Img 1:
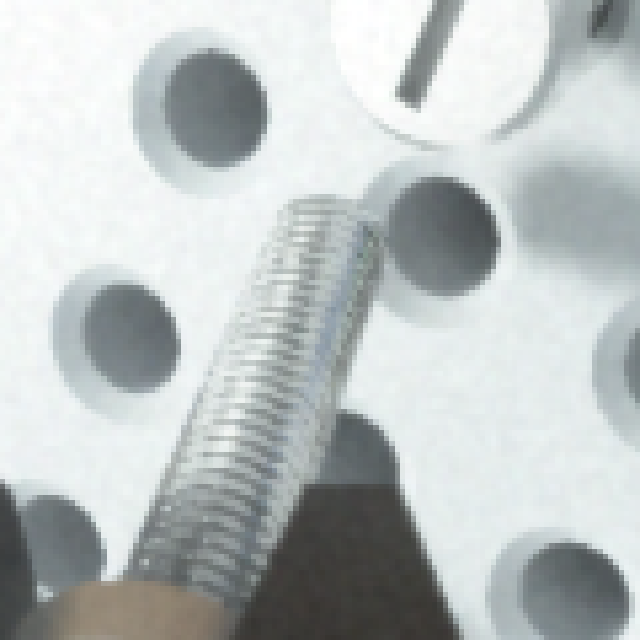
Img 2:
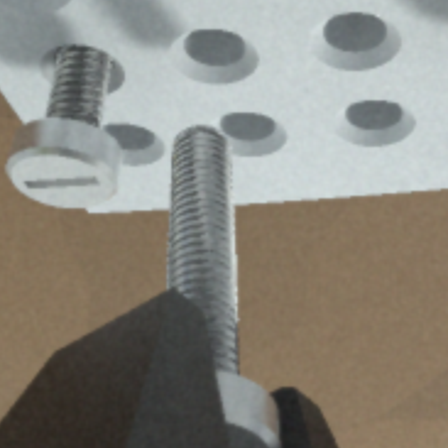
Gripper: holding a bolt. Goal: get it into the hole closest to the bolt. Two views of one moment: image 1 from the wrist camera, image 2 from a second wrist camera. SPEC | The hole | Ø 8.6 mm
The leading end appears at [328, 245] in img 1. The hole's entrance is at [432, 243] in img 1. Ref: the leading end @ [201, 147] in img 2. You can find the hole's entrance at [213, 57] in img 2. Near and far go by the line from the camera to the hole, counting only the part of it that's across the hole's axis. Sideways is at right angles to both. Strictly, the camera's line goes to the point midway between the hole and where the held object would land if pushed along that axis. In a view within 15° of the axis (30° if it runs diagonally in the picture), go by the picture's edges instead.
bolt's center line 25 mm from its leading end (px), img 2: [201, 283]
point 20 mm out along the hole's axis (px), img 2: [201, 184]
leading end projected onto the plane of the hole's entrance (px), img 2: [209, 71]
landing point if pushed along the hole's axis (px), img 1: [404, 204]
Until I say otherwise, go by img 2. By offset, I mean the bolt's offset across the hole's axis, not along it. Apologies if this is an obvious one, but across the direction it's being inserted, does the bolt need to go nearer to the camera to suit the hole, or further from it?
nearer
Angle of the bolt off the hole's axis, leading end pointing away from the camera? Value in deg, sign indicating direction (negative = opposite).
20
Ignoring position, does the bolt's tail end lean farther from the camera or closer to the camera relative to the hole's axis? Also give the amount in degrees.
closer, 20°
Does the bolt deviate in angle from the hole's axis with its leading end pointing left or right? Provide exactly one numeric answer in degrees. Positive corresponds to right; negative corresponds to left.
-3
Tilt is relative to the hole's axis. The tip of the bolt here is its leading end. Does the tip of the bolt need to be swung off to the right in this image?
Yes.
